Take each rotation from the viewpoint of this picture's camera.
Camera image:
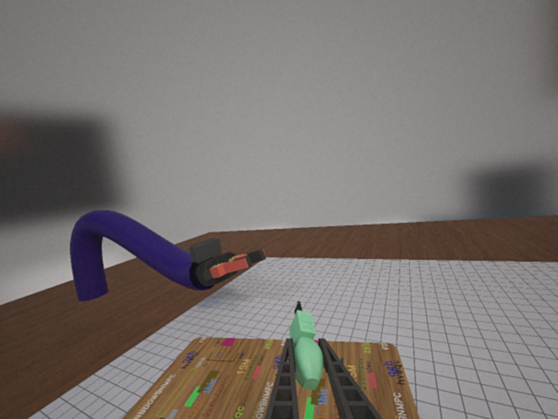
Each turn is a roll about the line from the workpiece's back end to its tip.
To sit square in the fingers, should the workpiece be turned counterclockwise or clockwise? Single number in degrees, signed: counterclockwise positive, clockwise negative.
17
